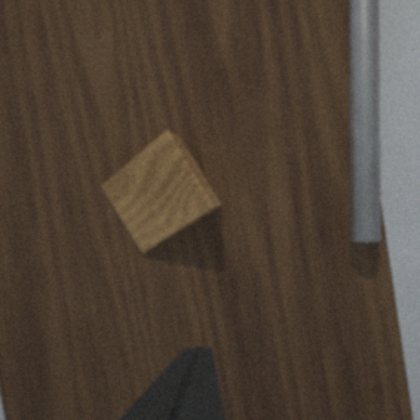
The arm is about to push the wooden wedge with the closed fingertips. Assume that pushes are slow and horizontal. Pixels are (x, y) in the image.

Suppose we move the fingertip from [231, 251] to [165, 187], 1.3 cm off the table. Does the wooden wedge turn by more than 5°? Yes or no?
No
